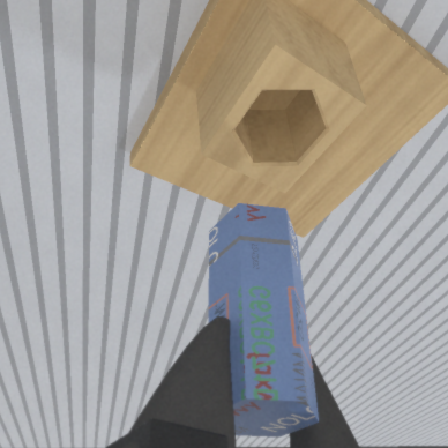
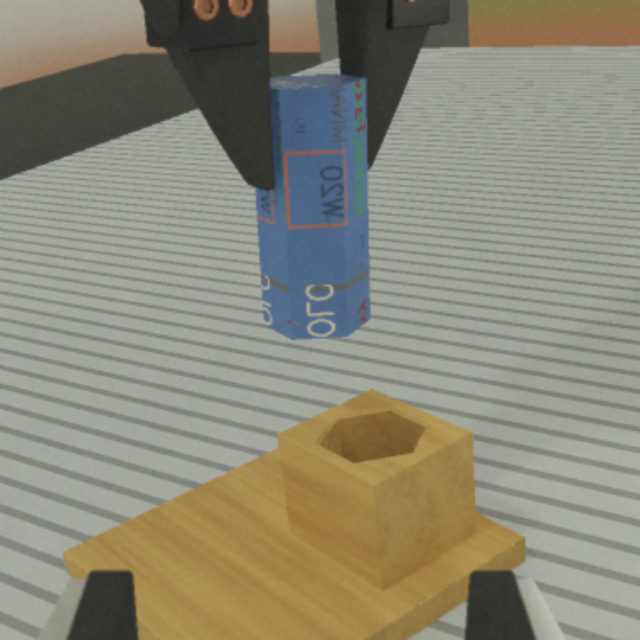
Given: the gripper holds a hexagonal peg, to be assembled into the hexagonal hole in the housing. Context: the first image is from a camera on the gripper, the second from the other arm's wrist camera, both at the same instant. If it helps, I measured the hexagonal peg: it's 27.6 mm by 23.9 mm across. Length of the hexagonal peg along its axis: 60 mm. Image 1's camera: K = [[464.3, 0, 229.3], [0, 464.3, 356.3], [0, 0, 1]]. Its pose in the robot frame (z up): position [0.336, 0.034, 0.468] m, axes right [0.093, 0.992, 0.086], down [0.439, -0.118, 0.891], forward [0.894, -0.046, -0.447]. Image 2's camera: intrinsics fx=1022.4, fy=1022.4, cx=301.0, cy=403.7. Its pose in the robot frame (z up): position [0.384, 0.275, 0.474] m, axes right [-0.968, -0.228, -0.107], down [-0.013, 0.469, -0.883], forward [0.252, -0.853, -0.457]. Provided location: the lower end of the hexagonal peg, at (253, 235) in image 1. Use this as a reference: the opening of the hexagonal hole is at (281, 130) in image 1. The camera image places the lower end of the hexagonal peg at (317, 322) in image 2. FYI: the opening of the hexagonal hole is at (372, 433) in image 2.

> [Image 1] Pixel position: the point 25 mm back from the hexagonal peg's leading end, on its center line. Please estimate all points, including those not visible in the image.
(257, 302)
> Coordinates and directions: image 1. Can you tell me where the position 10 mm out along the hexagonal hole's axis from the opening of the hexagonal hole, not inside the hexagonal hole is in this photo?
(285, 154)
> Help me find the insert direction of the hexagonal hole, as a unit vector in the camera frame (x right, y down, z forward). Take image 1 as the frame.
[-0.09, -0.89, 0.45]
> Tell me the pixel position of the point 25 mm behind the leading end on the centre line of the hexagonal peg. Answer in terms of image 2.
(313, 227)
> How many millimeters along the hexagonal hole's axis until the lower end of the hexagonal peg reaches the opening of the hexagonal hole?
26 mm
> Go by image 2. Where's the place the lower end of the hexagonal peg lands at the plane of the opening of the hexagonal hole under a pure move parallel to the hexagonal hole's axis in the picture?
(326, 410)
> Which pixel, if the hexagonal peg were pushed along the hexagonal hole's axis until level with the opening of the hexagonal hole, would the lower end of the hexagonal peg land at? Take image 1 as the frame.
(245, 174)
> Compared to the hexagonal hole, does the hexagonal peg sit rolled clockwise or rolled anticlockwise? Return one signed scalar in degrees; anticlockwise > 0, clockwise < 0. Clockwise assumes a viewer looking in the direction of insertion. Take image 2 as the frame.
-6
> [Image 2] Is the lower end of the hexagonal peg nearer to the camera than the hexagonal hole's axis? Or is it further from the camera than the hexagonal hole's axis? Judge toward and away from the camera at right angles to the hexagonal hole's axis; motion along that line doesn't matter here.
Further
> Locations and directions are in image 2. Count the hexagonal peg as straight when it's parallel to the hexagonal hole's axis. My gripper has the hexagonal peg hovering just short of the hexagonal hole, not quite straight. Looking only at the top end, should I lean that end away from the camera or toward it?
Toward the camera.
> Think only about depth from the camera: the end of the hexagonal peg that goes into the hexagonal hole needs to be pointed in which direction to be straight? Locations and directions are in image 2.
Away from the camera
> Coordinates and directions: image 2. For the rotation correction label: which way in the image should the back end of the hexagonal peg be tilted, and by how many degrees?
Left, 4°
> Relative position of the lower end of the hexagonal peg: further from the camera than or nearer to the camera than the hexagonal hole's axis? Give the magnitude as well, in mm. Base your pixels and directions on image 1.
Further, 13 mm
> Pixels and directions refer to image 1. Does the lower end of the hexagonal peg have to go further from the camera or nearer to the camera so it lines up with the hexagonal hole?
Nearer
